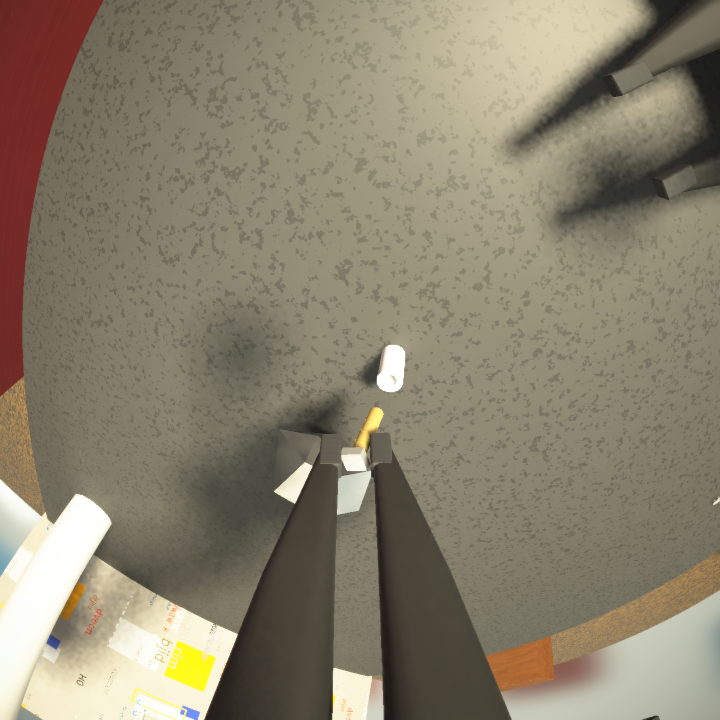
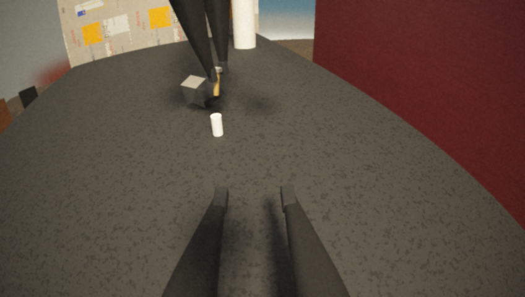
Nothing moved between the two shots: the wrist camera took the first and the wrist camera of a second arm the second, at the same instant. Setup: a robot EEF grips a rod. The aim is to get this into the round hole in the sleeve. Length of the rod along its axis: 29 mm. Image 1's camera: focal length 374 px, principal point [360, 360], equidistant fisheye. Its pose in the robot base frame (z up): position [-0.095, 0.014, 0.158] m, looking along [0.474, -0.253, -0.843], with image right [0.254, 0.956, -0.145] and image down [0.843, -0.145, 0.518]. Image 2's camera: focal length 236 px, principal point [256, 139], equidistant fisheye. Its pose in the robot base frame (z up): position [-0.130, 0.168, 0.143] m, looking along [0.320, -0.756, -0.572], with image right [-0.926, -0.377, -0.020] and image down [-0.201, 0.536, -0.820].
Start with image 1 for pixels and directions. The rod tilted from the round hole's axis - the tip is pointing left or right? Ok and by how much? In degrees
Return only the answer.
10° right

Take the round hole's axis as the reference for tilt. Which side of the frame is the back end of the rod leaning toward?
Left
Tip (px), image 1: [376, 412]
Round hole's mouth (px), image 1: [389, 381]
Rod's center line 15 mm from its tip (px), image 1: [365, 437]
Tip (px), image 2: [216, 94]
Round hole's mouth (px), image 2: [215, 115]
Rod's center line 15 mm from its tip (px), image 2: [216, 80]
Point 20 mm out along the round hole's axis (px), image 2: [213, 98]
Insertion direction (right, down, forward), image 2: [0.02, 0.82, 0.57]
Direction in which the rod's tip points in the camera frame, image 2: [-0.09, 0.88, 0.46]
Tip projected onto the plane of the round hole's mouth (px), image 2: [218, 114]
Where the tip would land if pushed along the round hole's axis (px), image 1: [382, 379]

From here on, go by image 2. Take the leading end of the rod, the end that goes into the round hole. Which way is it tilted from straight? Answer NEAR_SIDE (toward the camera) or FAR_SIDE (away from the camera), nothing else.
NEAR_SIDE
